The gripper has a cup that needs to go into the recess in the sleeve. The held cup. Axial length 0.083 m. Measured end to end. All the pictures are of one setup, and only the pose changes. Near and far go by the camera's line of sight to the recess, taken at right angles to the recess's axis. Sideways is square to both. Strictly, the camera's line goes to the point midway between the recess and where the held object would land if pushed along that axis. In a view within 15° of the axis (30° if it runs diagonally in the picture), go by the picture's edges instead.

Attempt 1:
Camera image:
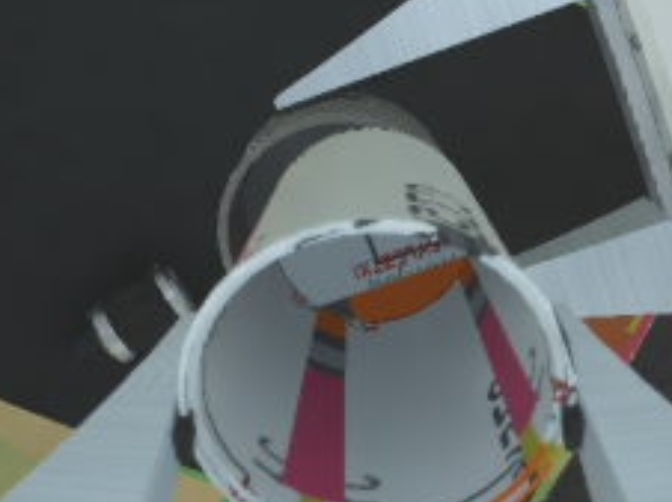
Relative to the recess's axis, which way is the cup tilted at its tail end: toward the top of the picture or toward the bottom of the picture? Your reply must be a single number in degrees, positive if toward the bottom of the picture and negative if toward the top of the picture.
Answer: 4
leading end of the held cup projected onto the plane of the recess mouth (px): [371, 218]

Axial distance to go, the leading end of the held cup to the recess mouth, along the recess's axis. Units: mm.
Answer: Can't tell exactly when looking along the axis: probably 0 to 17 mm. A look from the side would help.

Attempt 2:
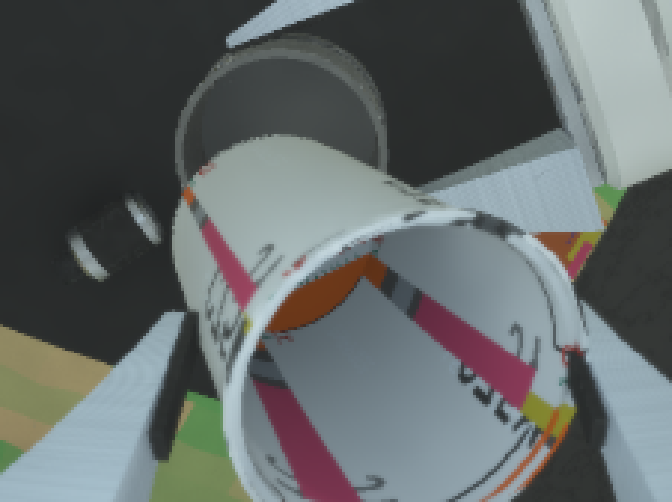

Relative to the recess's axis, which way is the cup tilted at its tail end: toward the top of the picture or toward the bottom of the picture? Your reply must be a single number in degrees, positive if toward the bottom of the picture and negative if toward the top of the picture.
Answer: -1
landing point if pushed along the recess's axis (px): [289, 182]

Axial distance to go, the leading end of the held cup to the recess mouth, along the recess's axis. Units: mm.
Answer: Can't tell exactly when looking along the axis: probably 32 to 57 mm. A look from the side would help.

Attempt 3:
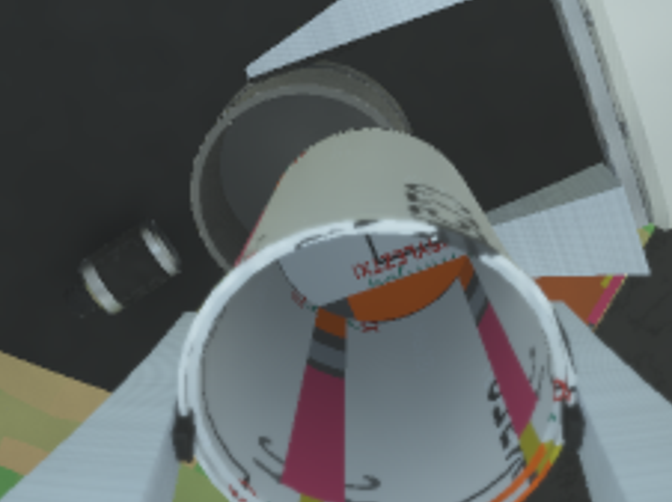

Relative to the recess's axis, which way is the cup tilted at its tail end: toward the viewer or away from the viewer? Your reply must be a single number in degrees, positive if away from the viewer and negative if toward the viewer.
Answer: 0
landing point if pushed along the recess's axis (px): [370, 197]

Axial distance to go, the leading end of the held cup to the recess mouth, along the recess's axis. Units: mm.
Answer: Can't tell exactly from this far: probably 10 to 33 mm. A closer look would settle it.

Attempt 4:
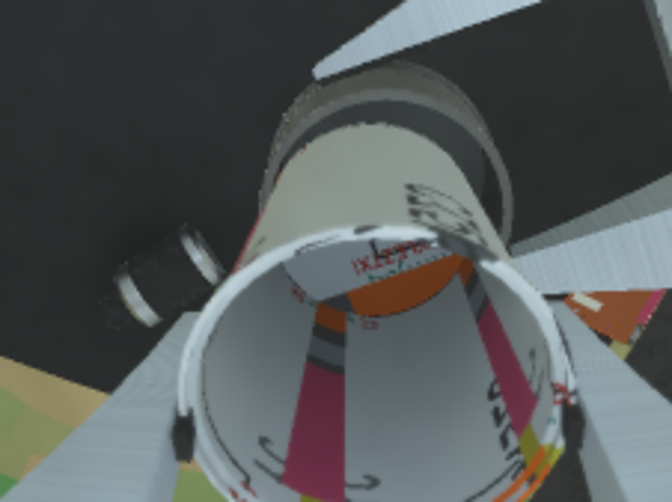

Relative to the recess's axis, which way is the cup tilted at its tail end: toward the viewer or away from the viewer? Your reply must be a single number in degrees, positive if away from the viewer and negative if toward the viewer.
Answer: 0
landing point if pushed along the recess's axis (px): [371, 215]
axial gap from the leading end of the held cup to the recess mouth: 6.2 mm

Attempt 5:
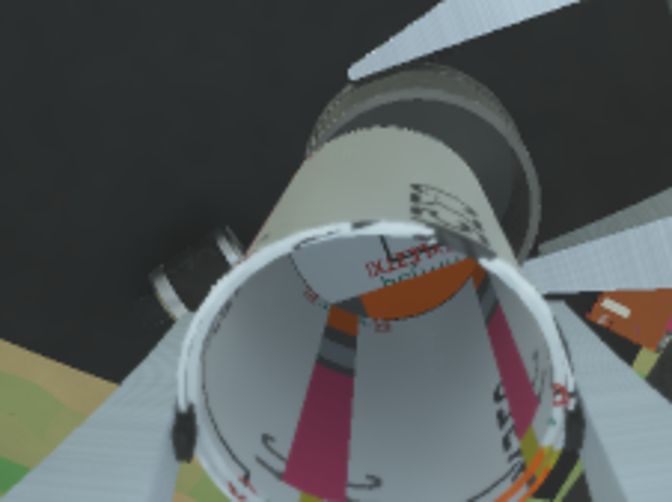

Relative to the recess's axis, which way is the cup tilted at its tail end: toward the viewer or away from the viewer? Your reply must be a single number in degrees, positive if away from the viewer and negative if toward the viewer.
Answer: 0
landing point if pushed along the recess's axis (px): [385, 211]

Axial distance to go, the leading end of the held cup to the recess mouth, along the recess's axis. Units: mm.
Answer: Can't tell exactly from this far: probably 0 to 19 mm. A closer look would settle it.

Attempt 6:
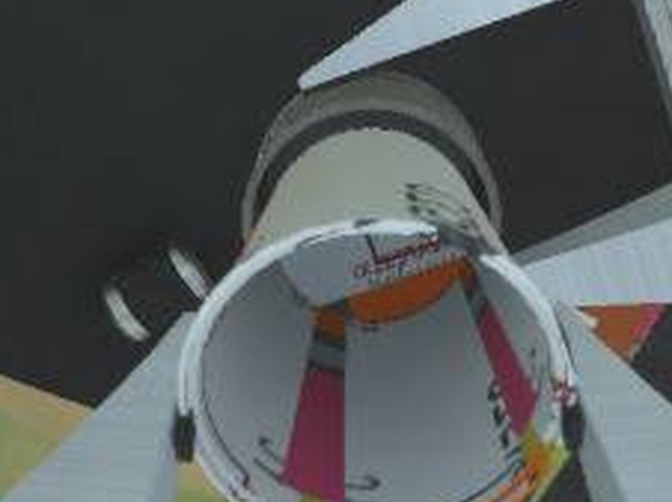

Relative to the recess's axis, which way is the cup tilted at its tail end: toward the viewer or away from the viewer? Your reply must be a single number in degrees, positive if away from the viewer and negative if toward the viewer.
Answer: 0
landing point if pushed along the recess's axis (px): [371, 227]
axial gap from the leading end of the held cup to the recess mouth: 1.4 mm

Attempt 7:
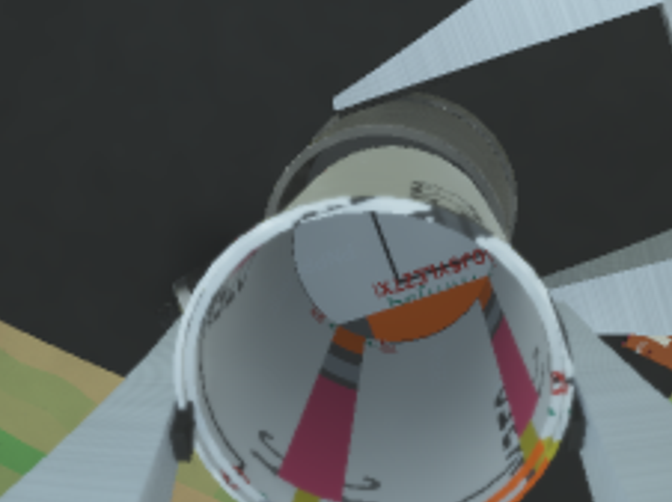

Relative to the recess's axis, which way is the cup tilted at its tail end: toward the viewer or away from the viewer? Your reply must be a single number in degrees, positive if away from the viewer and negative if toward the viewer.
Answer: -8
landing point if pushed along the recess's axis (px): [398, 236]
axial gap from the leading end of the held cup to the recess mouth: 8.6 mm

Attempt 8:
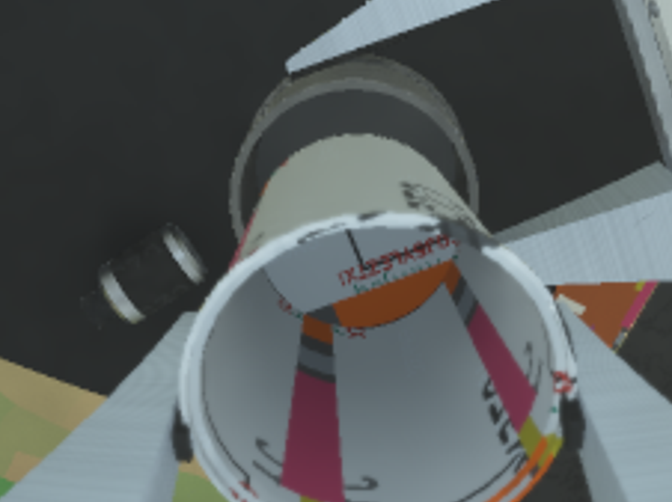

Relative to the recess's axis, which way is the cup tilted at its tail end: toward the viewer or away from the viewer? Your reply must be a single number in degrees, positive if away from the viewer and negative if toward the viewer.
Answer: -2
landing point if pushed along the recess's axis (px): [357, 221]

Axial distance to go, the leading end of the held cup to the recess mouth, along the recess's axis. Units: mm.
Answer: Can't tell exactly from this far: probably 0 to 17 mm. A closer look would settle it.
